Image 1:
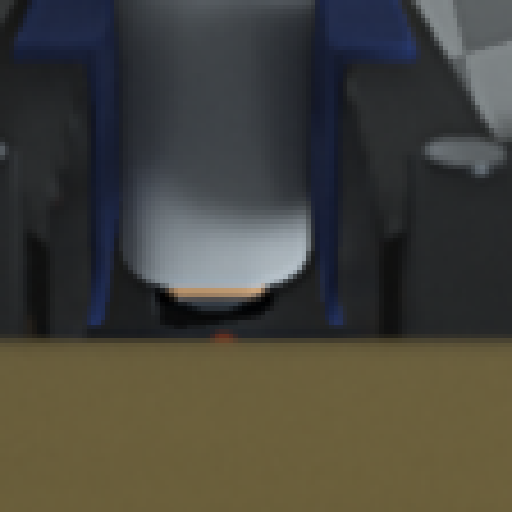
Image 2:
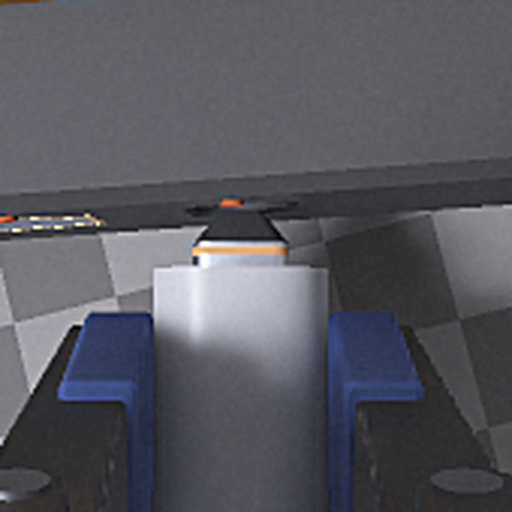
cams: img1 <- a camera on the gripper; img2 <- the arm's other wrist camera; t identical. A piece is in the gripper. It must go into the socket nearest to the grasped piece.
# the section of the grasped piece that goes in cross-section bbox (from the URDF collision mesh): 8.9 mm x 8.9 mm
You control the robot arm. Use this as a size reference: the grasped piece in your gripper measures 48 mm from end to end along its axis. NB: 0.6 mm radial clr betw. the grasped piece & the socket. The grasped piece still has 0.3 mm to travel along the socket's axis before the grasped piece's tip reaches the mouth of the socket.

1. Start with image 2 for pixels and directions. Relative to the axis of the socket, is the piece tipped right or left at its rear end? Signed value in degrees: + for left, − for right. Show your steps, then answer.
Tip at (240, 210)
20 mm back along its center line: (240, 423)
If it were straight, that would be at (253, 423)
The difference has a component of 12.5 px left
At about 10.71 px/mm, that's 12.5 / 10.71 = 1.2 mm
Its rear end leans asin(1.2 / 20) = 3° that way, so its tip points right
Answer: 3

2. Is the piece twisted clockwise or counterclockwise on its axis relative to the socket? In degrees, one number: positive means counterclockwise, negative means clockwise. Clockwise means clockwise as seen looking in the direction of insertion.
-8

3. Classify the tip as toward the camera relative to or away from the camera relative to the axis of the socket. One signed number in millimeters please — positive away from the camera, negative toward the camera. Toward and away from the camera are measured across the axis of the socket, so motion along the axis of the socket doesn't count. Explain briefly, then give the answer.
Image 2: tip at (240, 210), socket at (244, 209)
Image 1: tip at (214, 294), socket at (210, 283)
Let g be the gap along the axis, d the offset away from image 2's camera, and s the offset to the right in image 2
s ≈ -0.4 mm
In image 2 it looks 0.1 mm out along the axis: 0.99 g + 0.1 d = 0.1
In image 1 it looks -1.0 mm out along the axis: 0.77 g + 0.63 d + 0.03 s = -1.0
Solving: g = 0.3 mm, d = -1.9 mm
Answer: -1.9

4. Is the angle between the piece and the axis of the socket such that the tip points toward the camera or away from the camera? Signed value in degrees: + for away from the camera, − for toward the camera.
-1
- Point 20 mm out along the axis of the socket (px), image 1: (196, 98)
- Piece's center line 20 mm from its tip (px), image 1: (214, 106)
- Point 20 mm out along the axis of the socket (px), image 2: (257, 419)
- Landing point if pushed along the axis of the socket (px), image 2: (240, 207)
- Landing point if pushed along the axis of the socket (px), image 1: (215, 296)

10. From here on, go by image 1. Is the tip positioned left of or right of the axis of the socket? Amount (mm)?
0.3 mm right
